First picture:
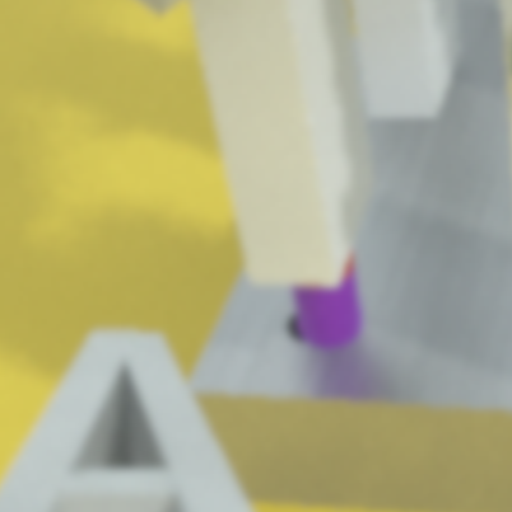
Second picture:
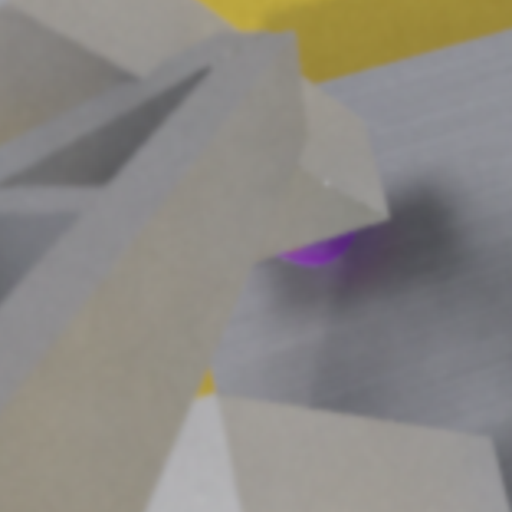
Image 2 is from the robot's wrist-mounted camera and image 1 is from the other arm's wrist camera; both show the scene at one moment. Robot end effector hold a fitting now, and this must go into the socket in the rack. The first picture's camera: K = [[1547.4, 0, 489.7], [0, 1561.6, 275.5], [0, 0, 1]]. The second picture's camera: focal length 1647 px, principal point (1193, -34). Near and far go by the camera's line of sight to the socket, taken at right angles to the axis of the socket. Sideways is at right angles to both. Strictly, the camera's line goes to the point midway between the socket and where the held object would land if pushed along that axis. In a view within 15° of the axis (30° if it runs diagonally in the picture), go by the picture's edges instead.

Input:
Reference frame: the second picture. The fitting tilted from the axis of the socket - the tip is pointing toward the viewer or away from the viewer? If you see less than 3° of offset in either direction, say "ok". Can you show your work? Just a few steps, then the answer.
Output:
Tip at (317, 227)
50 mm back along its center line: (25, 87)
If it were straight, that would be at (25, 87)
The difference has a component of 0.0 px away from the viewer
At about 18.16 px/mm, that's 0.0 / 18.16 = 0.0 mm
Its rear end leans asin(0.0 / 50) = 0° that way
Answer: ok
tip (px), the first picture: (332, 329)
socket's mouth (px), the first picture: (319, 322)
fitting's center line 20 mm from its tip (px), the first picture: (301, 159)
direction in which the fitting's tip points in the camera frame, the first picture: [0.08, 0.79, 0.61]
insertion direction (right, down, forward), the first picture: [0.08, 0.79, 0.61]
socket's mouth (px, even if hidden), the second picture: (327, 205)
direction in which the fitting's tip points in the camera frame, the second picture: [-0.17, 0.30, 0.94]
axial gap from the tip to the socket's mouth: 0.1 mm
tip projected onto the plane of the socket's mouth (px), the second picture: (317, 227)
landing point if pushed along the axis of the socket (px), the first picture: (332, 330)
